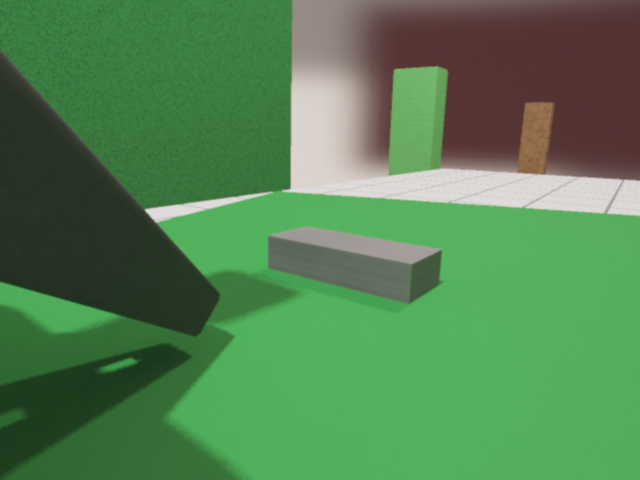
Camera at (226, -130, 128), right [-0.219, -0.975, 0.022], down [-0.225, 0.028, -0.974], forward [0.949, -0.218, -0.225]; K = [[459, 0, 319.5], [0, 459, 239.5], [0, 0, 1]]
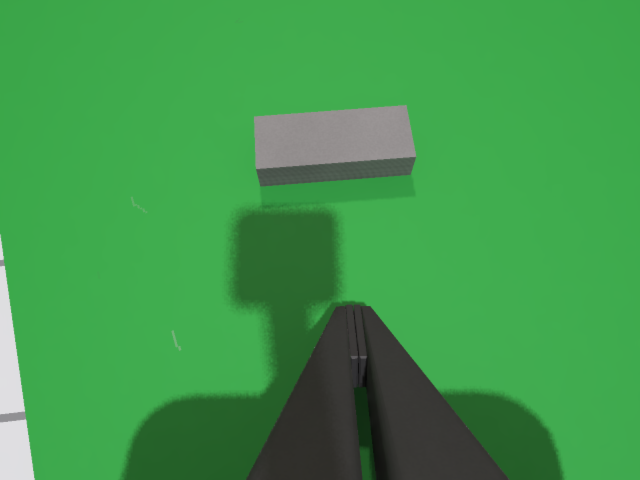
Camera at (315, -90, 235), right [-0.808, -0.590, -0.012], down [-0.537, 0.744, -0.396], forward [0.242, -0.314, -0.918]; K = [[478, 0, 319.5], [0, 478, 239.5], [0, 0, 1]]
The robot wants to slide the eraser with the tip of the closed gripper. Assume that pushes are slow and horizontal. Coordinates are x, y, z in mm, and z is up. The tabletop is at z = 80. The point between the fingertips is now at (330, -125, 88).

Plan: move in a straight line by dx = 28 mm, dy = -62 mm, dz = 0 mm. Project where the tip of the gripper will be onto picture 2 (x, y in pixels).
(385, 139)

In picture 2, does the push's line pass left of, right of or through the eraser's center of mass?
Right of it

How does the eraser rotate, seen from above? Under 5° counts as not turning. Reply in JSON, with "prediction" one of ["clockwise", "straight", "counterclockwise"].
{"prediction": "counterclockwise"}

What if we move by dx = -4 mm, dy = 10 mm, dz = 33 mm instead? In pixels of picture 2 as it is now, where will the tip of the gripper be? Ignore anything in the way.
(348, 325)
